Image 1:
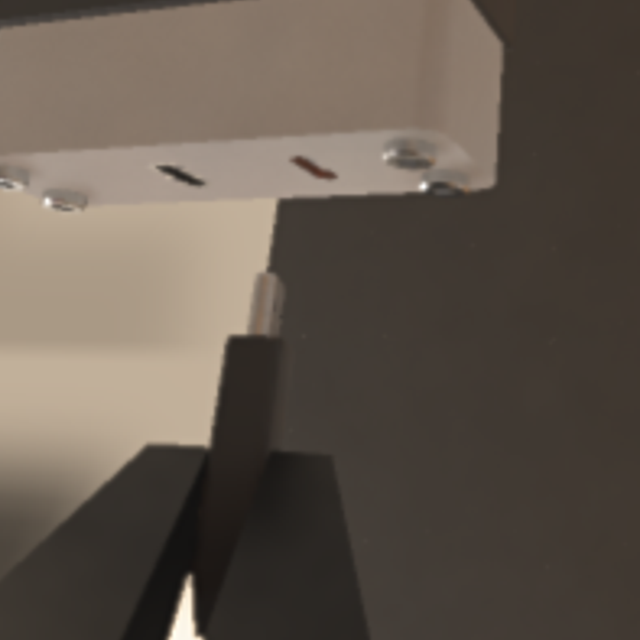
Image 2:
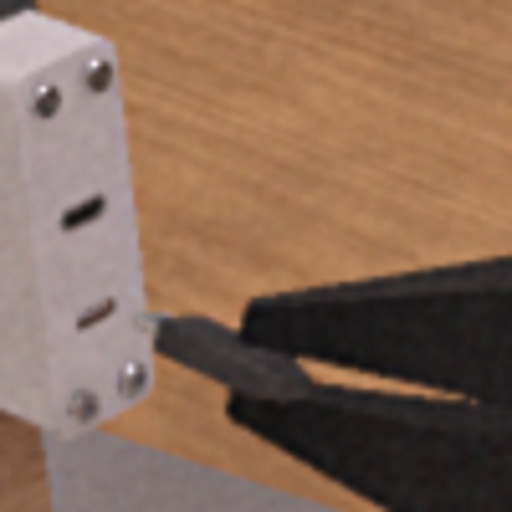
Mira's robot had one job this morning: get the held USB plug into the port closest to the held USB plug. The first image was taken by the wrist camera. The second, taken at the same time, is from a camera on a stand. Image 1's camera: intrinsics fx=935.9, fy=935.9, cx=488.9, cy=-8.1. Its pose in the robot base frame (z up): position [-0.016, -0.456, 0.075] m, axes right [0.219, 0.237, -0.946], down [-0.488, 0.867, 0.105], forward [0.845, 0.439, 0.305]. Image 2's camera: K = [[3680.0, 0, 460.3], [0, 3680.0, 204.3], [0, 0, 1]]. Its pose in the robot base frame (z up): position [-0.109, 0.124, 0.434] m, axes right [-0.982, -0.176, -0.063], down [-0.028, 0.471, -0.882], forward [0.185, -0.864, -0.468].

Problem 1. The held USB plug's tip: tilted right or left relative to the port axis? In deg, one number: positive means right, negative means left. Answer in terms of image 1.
-1
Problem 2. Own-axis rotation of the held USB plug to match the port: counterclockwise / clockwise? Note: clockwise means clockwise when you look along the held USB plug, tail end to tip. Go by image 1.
Counterclockwise
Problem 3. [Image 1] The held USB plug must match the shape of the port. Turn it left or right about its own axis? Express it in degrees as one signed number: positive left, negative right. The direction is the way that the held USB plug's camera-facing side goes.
21
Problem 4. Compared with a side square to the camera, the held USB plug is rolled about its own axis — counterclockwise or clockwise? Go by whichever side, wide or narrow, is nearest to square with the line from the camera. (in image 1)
Counterclockwise
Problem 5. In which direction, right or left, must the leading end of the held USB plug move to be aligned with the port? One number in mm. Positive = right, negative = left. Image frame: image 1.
3
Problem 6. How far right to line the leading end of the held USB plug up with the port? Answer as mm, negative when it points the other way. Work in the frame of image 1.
3
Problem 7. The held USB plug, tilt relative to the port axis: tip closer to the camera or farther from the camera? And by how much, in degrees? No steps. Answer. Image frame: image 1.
Farther, 1°
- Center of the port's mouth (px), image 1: (314, 168)
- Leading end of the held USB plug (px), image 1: (270, 279)
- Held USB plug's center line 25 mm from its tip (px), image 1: (236, 525)
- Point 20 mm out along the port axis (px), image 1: (288, 340)
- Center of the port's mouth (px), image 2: (95, 314)
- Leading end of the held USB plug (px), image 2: (148, 319)
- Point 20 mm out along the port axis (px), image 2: (177, 350)
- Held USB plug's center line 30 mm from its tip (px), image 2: (275, 378)
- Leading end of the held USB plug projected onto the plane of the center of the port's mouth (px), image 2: (94, 295)
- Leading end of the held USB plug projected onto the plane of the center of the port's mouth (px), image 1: (288, 169)
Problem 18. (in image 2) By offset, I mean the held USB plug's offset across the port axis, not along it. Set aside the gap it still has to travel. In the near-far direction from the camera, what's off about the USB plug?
It's too near the camera.
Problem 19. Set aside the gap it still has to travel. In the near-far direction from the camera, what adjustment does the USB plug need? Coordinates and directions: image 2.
Move it farther from the camera.
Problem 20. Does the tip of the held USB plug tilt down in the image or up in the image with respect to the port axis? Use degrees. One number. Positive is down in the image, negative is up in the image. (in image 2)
-1
